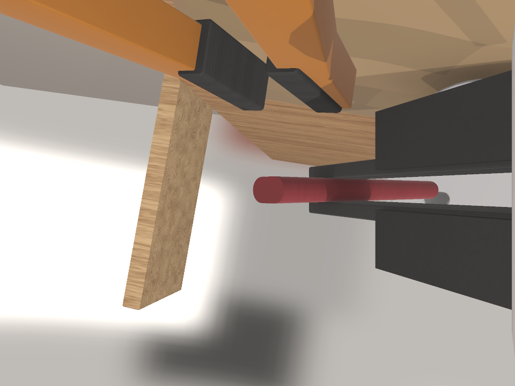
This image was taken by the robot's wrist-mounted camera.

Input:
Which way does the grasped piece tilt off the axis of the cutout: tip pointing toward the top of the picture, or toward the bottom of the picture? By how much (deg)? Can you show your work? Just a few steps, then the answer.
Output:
Tip at (424, 189)
50 mm back along its center line: (358, 189)
If it were straight, that would be at (361, 169)
The difference has a component of 20.2 px toward the bottom of the picture
At about 2.85 px/mm, that's 20.2 / 2.85 = 7.1 mm
Its back end leans asin(7.1 / 50) = 8° that way, so its tip points toward the top of the picture
=> up, 8°
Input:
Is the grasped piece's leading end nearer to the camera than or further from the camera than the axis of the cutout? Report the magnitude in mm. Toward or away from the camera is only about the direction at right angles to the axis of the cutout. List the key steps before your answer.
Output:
Tip at (424, 189), cutout at (436, 199)
Gap along the axis ≈ 41.8 mm
Pushed straight in, it lands at (461, 201)
Its miss has a component of 24.3 px nearer to the camera
Scale that way ≈ 1.96 px/mm
Offset = 24.3 / 1.96 = 12.4 mm
=> nearer, 12.4 mm
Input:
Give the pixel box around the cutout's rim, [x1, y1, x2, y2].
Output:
[423, 190, 448, 207]
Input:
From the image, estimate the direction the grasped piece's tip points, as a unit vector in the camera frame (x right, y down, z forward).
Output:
[0.73, 0.00, 0.68]
